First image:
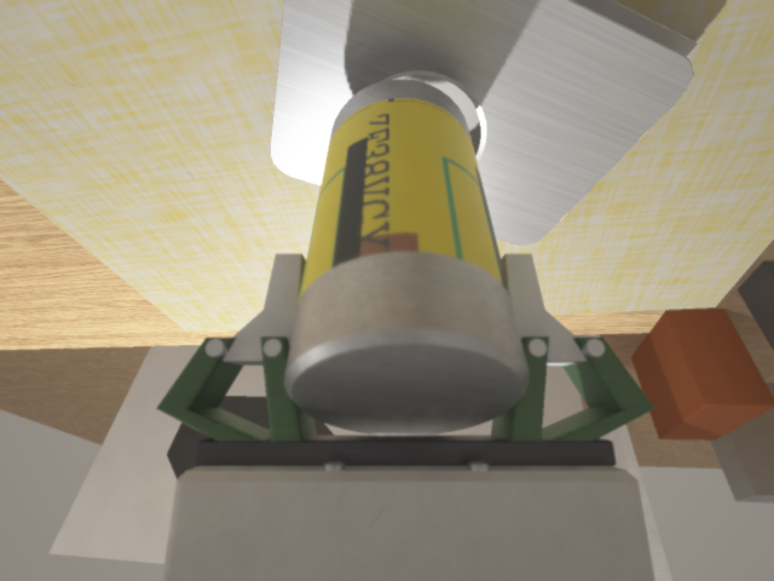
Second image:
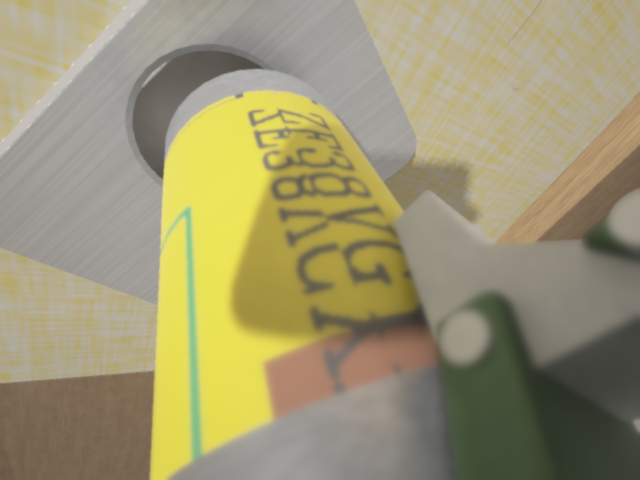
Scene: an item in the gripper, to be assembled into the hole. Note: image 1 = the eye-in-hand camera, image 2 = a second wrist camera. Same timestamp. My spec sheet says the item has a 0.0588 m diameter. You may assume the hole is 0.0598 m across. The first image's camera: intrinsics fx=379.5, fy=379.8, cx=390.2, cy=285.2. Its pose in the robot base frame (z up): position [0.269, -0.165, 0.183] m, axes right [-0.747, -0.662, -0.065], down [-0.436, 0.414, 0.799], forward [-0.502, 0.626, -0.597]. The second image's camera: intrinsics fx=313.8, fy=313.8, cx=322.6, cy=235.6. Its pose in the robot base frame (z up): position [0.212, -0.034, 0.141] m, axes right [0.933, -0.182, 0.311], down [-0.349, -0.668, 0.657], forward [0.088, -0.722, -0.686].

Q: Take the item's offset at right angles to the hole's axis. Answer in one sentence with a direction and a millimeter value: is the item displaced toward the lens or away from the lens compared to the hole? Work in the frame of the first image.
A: It is displaced 8.0 mm toward the lens.
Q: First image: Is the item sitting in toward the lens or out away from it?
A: in
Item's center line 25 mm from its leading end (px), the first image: [400, 186]
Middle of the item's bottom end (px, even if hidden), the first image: [399, 149]
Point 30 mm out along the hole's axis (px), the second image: [231, 181]
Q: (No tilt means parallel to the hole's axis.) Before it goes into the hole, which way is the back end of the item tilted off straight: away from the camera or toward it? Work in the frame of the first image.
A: The back end is tilted 2° toward the camera.
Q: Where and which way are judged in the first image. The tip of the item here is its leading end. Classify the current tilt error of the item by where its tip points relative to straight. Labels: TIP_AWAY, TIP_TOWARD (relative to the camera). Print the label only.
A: TIP_AWAY
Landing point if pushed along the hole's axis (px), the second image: [250, 133]
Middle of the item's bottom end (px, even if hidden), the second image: [259, 157]
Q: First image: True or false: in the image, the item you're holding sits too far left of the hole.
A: True
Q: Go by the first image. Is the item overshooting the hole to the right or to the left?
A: left
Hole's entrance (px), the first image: [416, 141]
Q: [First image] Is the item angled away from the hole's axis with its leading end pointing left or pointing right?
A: Left
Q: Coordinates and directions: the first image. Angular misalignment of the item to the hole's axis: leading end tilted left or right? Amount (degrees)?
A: 4° left
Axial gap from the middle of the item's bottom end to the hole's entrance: 1.90 cm
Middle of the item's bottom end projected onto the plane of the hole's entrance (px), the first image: [401, 125]
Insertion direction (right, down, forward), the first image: [0.07, -0.80, 0.60]
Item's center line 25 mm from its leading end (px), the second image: [273, 203]
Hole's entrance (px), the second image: [222, 139]
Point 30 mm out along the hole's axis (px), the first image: [414, 182]
